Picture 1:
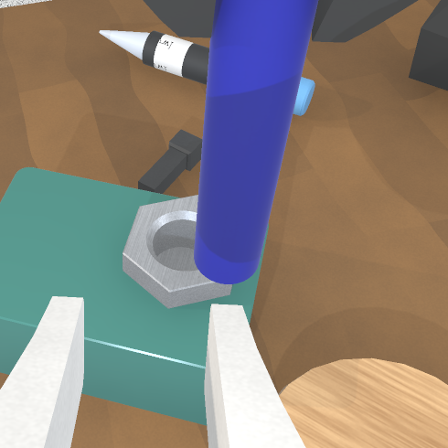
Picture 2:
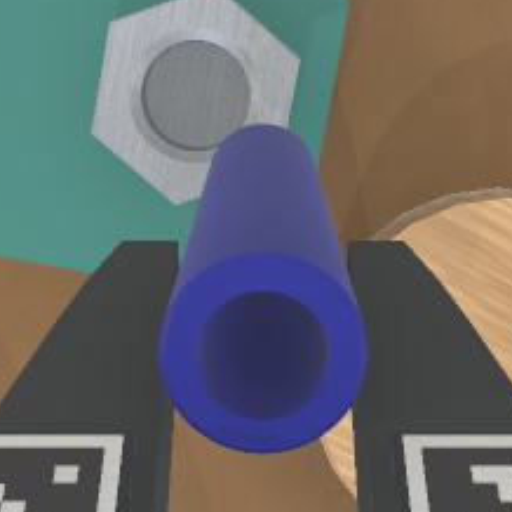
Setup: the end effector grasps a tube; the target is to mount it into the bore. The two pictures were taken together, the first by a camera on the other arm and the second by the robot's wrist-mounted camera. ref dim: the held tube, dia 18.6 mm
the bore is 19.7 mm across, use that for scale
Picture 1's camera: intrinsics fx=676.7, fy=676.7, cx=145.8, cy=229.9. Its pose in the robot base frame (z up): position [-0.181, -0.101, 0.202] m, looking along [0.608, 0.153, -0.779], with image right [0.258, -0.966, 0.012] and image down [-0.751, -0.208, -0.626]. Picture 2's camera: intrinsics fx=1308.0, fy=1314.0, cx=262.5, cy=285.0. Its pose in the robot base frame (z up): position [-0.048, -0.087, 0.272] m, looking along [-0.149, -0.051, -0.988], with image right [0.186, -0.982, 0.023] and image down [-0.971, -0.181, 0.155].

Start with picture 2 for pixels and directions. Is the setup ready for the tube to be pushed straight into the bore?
Not yet. Tilt the tube's tail end 4° up in the image, pivoting on its tip. Move the tube 12 mm left and 14 mm up in the image. Then push it straight in.
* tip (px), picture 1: (226, 256)
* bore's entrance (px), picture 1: (184, 239)
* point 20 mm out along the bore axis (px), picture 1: (188, 196)
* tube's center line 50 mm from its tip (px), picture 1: (244, 134)
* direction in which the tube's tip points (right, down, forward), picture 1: [0.02, 0.57, 0.82]
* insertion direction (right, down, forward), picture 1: [-0.01, 0.63, 0.78]
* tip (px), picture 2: (263, 178)
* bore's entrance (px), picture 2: (195, 96)
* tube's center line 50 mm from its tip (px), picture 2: (263, 231)
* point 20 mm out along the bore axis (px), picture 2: (191, 97)
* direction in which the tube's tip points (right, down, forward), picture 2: [0.00, -0.22, 0.98]
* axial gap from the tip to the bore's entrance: 11 mm
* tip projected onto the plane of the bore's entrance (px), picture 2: (261, 173)
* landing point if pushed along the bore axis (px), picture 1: (222, 278)
